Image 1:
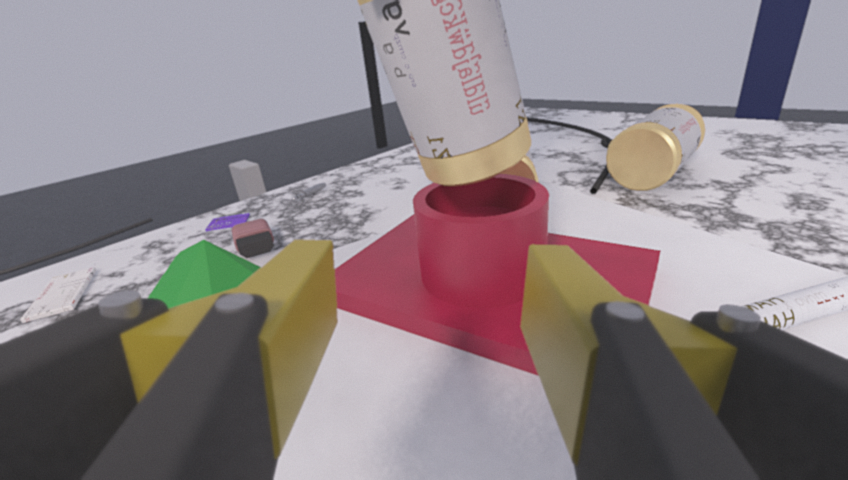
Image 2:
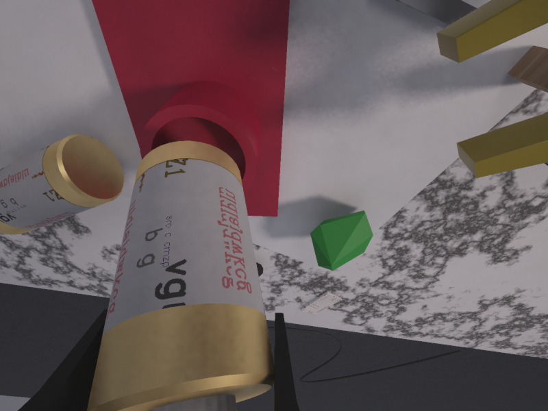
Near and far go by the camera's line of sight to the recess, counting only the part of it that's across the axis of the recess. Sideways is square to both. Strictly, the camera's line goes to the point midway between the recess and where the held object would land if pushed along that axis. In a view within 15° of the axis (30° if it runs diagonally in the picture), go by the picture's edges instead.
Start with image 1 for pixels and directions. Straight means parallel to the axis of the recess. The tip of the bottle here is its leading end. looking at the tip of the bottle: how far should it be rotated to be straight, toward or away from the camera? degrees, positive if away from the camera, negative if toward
-7°
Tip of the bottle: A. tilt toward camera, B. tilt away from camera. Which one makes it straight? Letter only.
A
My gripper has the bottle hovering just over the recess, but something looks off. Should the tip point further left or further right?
Further left.
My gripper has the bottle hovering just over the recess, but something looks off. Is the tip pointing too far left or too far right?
Too far right.
